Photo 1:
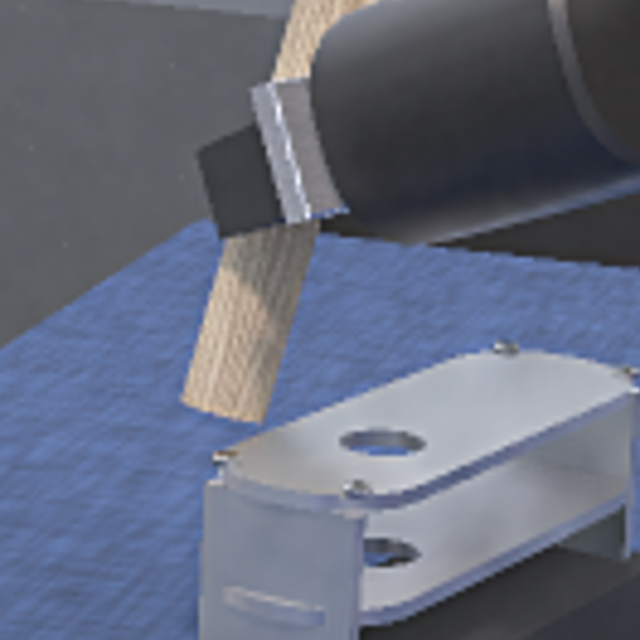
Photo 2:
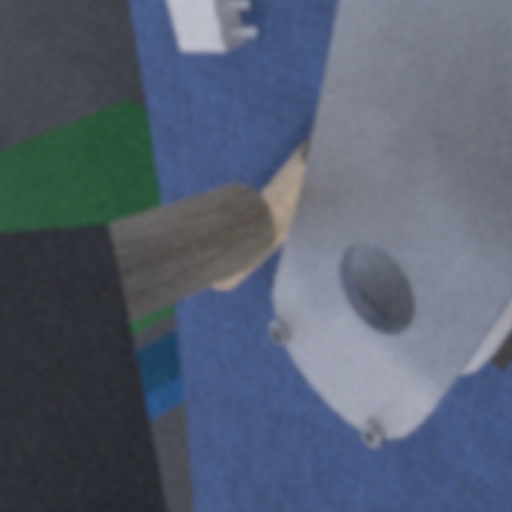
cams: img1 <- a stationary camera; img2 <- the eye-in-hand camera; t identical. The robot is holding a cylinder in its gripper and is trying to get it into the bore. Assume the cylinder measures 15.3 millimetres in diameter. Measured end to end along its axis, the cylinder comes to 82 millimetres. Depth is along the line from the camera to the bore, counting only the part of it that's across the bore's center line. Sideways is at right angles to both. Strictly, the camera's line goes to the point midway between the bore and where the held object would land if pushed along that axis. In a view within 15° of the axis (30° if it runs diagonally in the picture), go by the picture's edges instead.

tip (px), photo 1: (222, 411)
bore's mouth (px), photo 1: (382, 442)
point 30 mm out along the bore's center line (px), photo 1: (391, 281)
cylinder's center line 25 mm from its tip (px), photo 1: (260, 278)
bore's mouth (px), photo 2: (375, 290)
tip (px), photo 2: (242, 224)
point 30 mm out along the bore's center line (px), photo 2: (226, 392)
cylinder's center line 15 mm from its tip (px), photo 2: (185, 247)
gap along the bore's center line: 2.4 mm
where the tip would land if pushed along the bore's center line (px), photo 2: (252, 219)
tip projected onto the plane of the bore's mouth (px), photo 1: (221, 424)
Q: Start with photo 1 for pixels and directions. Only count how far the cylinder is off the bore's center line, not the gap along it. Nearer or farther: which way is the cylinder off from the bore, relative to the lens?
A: Farther
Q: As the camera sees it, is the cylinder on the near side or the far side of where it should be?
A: the far side
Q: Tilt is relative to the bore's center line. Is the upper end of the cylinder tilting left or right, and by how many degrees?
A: Right, 13 degrees
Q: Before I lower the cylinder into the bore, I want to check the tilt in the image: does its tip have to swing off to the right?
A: Yes
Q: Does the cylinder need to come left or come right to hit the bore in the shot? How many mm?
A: Right, 28.7 mm
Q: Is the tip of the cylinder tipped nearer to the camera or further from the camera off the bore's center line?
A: nearer
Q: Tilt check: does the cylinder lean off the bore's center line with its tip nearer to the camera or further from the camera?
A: nearer
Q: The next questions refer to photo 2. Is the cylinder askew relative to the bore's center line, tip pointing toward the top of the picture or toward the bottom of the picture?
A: down
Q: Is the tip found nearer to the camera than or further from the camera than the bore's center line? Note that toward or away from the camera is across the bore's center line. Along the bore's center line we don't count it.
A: further
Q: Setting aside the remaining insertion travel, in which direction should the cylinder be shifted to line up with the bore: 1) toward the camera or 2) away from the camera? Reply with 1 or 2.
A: 1
